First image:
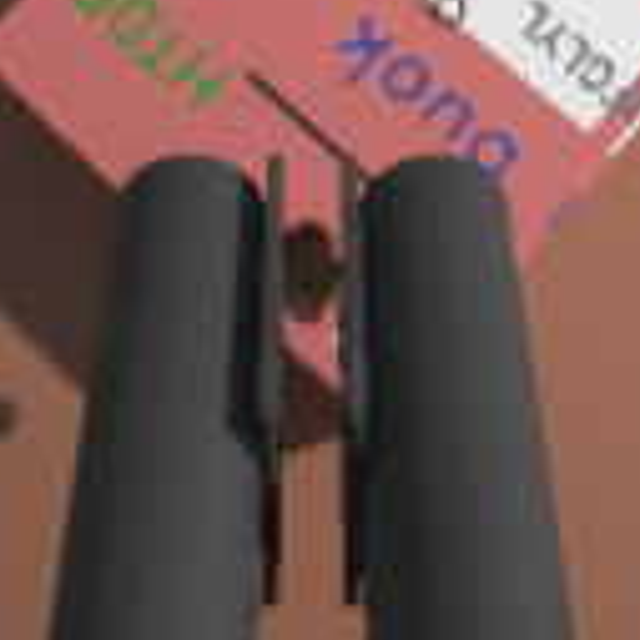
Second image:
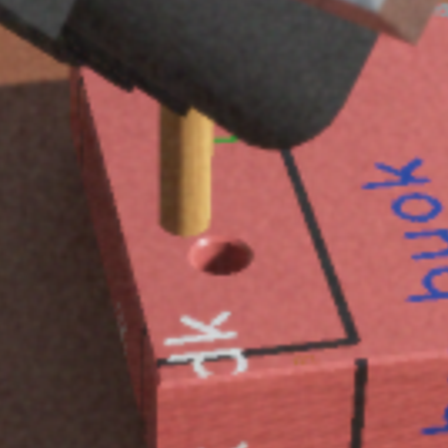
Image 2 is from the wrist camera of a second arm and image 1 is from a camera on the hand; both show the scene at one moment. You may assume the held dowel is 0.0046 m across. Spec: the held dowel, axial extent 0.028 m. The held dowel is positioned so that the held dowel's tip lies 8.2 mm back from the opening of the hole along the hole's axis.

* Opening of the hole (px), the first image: [304, 246]
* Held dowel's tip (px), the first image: [309, 302]
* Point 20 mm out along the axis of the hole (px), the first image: [303, 221]
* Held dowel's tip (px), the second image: [184, 221]
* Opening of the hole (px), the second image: [221, 255]
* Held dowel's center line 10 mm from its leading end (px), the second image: [185, 130]
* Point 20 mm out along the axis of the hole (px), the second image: [224, 78]
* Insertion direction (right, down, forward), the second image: [0.01, 0.76, 0.65]
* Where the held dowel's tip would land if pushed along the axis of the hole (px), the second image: [183, 290]
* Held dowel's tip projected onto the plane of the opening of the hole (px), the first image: [309, 309]

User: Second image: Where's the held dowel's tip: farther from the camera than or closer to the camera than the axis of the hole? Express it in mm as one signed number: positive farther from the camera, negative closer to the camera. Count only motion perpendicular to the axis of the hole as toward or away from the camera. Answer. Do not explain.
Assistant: -5

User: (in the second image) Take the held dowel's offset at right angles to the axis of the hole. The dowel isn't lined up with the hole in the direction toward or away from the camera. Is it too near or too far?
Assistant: Too near

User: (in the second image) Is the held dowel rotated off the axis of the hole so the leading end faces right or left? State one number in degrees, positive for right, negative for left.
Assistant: -1

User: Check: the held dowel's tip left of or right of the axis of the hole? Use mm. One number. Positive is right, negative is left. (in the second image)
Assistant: -3

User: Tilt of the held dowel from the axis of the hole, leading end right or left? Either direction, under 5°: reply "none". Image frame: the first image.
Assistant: none
